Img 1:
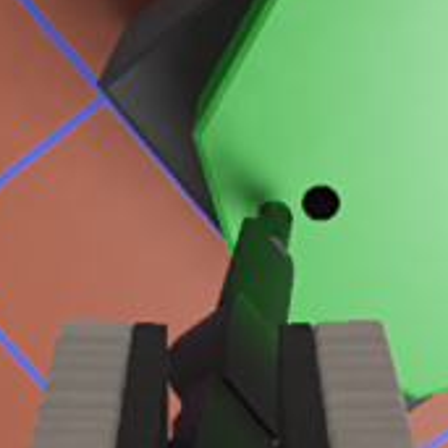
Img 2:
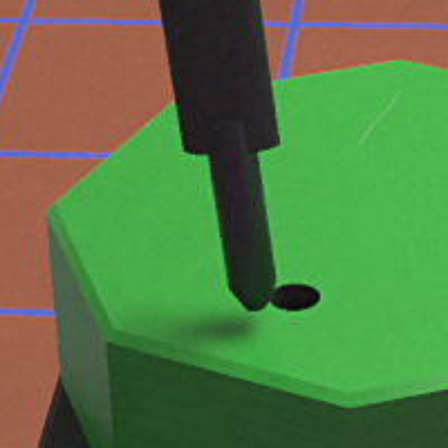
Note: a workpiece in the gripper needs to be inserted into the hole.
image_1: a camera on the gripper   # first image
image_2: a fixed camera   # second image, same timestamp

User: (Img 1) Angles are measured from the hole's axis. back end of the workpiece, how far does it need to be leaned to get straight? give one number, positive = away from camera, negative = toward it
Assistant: +4°
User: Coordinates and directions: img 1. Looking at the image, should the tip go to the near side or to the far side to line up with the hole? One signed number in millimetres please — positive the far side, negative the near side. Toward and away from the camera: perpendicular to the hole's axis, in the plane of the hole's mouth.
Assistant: -0.2
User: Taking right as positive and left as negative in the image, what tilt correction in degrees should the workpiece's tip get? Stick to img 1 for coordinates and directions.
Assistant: -3°
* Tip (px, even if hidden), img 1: (275, 213)
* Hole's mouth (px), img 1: (320, 203)
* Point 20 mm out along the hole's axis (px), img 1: (329, 264)
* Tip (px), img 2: (255, 305)
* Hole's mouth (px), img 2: (294, 297)
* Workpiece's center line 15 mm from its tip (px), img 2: (230, 141)
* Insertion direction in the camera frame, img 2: [0.04, 0.81, 0.58]
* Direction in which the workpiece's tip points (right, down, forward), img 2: [0.13, 0.81, 0.57]
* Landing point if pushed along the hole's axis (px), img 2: (256, 324)
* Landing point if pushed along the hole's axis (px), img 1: (275, 208)
